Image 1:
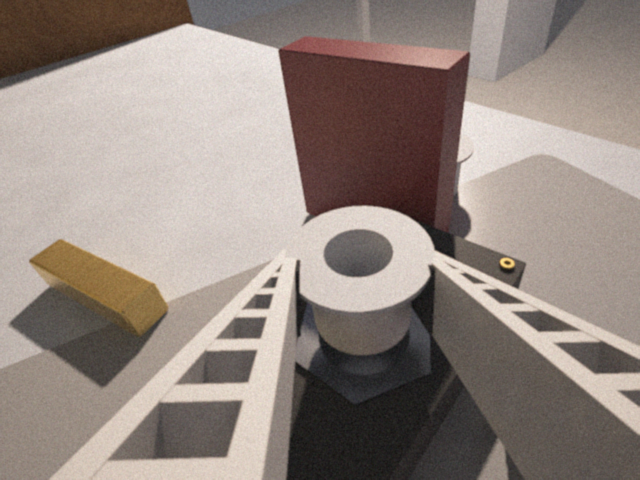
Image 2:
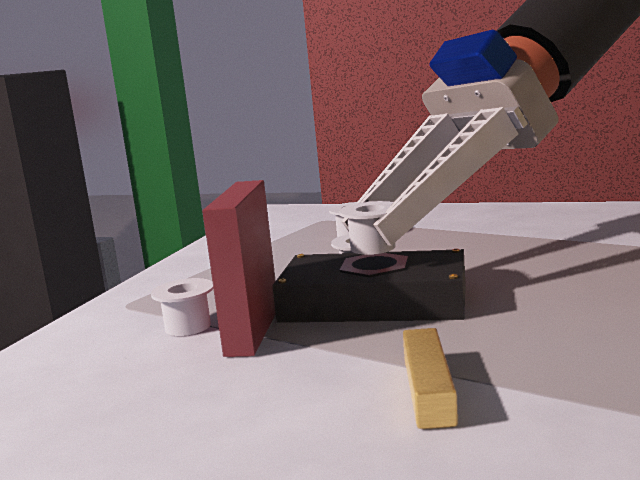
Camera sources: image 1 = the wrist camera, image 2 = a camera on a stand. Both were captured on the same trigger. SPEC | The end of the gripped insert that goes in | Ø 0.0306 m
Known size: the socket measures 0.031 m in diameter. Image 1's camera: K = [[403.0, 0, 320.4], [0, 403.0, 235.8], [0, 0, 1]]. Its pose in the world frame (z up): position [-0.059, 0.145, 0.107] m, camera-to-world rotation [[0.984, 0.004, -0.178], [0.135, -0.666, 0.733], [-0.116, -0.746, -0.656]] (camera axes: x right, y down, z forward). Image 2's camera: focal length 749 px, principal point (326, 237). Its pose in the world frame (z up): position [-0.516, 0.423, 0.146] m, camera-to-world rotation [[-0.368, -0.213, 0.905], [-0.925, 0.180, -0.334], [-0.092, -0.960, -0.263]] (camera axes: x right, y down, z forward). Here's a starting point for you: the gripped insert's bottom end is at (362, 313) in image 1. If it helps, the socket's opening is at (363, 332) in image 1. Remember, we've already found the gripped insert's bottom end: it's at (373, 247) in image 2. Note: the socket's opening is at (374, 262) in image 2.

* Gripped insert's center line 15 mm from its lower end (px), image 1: (360, 282)
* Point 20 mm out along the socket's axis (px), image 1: (360, 294)
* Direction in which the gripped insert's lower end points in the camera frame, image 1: [0.11, 0.74, 0.66]
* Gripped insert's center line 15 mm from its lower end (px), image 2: (371, 226)
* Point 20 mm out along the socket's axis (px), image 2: (372, 234)
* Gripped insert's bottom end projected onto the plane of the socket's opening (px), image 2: (374, 262)
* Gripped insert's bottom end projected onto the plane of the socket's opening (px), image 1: (363, 332)

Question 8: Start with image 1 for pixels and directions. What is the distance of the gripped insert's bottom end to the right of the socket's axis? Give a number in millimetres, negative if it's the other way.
0.1

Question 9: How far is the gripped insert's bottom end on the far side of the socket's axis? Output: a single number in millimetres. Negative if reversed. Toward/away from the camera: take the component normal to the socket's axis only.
0.0

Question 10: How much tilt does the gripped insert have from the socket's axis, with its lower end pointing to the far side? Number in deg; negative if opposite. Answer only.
0
